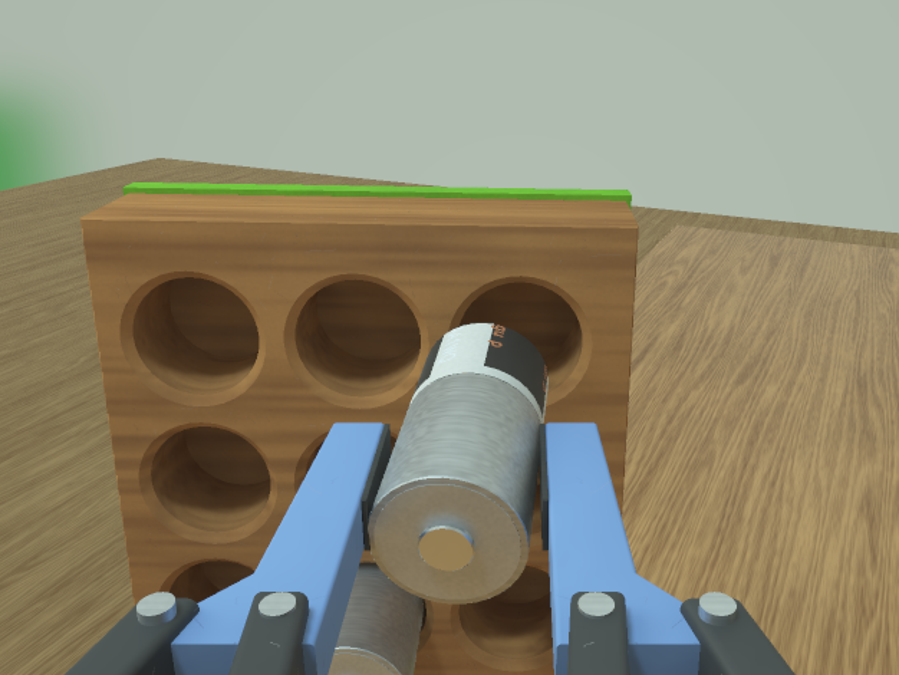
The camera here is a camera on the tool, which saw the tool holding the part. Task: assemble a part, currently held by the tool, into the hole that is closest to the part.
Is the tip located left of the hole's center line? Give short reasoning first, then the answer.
Tip at [486, 377], hole at [519, 345]
Gap along the axis ≈ 11.0 mm
Pushed straight in, it lands at [488, 356]
Its miss has a component of 30.8 px left
Scale that way ≈ 4.56 px/mm
Offset = 30.8 / 4.56 = 6.8 mm
Final answer: yes

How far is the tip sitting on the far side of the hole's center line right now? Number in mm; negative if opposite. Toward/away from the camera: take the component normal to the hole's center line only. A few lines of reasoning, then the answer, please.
Tip at [486, 377], hole at [519, 345]
Gap along the axis ≈ 11.0 mm
Pushed straight in, it lands at [488, 356]
Its miss has a component of 13.2 px farther from the camera
Scale that way ≈ 4.23 px/mm
Offset = 13.2 / 4.23 = 3.1 mm
Final answer: 3.1

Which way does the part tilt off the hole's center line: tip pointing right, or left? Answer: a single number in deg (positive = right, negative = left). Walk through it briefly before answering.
Tip at [486, 377]
50 mm back along its center line: [447, 544]
If it were straight, that would be at [474, 509]
The difference has a component of 25.8 px left
At about 6.42 px/mm, that's 25.8 / 6.42 = 4.0 mm
Its rear end leans asin(4.0 / 50) = 5° that way, so its tip points right
Final answer: 5

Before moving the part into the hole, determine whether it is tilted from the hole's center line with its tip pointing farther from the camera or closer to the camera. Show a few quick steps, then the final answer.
If it were straight, the part would be seen about 24° from end-on
It's seen about 32° from end-on
Its rear end leans 32 - 24 = 8° farther from the camera, so its tip points closer to the camera
Final answer: closer
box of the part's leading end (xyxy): [424, 322, 548, 429]
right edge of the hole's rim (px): [582, 348]
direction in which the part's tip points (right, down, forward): [0.09, -0.43, 0.90]
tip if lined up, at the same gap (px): [519, 365]
